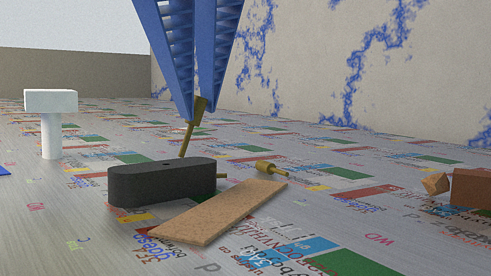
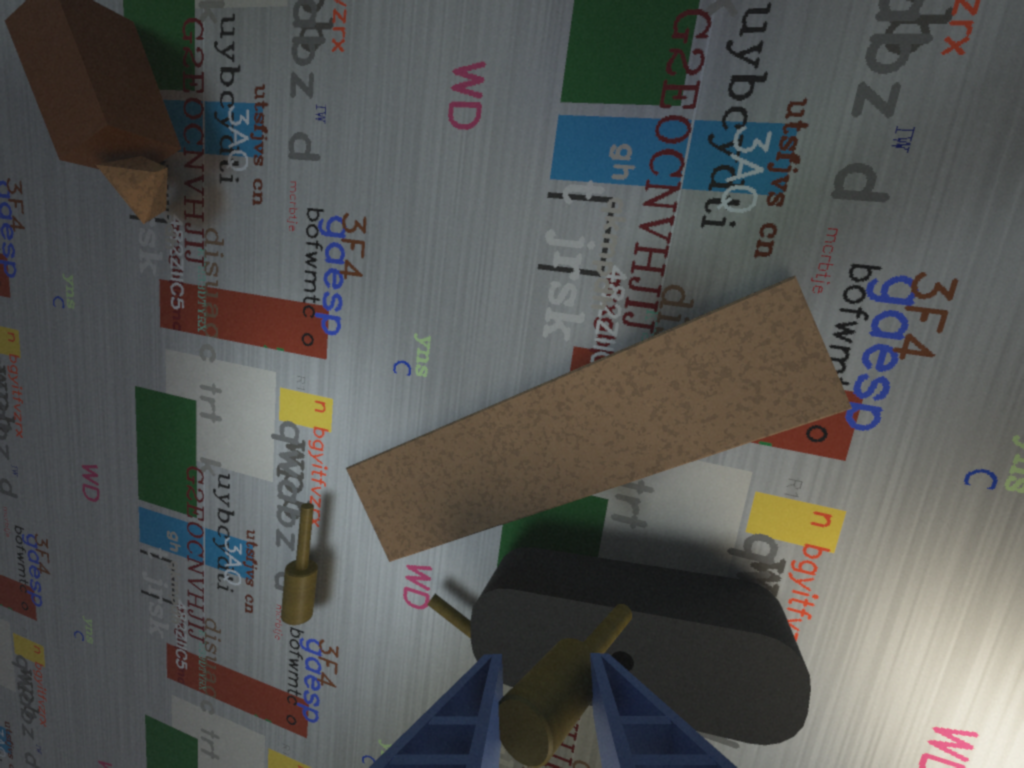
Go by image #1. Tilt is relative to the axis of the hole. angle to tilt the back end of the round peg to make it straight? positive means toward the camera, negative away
+4°

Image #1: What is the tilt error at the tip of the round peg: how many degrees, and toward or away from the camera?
4° toward the camera

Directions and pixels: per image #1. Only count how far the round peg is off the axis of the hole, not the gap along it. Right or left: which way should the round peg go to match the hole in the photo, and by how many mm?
Left, 10.5 mm

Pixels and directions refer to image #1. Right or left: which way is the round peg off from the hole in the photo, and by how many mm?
Right, 10.5 mm

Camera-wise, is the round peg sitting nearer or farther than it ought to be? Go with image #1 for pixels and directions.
nearer

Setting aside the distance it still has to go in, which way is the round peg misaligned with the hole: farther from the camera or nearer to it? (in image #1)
Nearer

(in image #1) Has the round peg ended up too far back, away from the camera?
No

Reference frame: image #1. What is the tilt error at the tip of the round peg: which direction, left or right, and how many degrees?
Left, 18°

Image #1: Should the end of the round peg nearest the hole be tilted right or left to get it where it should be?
right

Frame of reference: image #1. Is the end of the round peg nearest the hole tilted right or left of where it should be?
left
